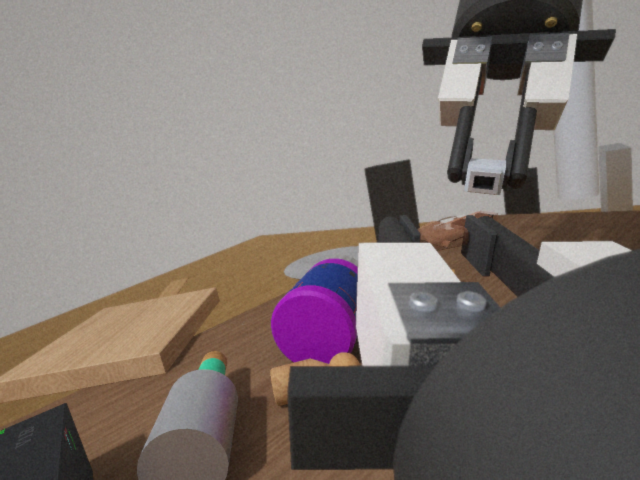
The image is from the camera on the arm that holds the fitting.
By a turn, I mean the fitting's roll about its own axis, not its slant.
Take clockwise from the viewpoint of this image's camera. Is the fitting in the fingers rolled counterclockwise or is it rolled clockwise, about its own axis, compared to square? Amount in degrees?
Counterclockwise, 9.8°
